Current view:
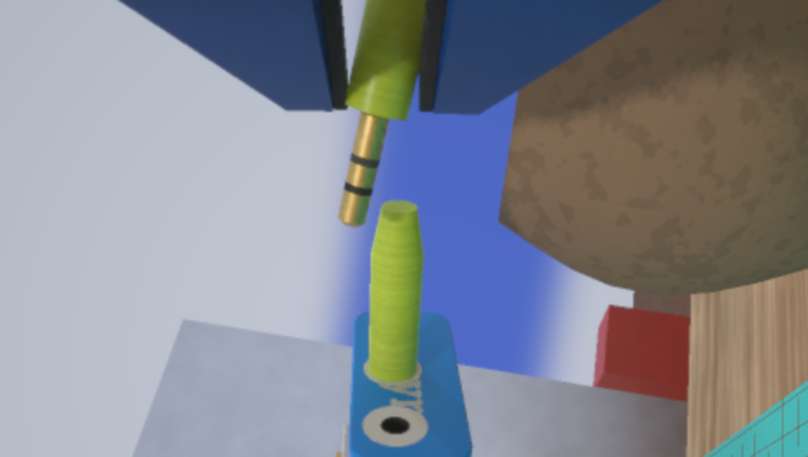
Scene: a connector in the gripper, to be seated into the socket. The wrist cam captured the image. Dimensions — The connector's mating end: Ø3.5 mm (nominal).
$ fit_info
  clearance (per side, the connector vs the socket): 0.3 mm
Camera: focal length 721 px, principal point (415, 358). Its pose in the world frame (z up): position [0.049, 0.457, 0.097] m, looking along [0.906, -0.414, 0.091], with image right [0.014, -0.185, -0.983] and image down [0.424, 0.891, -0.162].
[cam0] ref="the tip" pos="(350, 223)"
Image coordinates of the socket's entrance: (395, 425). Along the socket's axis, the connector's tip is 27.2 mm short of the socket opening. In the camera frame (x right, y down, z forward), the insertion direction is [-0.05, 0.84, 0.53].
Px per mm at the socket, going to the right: 7.2
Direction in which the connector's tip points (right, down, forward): [-0.25, 0.86, 0.43]
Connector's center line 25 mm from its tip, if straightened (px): (351, 3)
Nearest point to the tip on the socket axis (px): (403, 244)
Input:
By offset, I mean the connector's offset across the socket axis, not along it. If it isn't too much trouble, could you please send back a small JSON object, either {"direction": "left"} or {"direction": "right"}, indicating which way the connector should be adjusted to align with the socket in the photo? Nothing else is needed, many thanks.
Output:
{"direction": "right"}
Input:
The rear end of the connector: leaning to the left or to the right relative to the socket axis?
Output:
Right
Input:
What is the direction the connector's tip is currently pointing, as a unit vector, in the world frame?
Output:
[0.76, 0.64, 0.15]
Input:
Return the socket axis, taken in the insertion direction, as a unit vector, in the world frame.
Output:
[0.84, 0.54, -0.04]
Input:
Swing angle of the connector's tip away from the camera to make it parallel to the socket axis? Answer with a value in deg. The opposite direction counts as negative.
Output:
5.1
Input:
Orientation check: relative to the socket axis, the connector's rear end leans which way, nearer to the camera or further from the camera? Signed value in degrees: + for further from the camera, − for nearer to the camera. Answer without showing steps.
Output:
5.1
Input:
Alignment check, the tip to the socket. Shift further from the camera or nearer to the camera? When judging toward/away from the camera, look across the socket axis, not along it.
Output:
Nearer
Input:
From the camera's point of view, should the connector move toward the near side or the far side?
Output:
Toward the near side.
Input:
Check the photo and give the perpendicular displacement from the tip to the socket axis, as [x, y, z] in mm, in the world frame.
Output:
[-2.7, 3.6, -7.6]
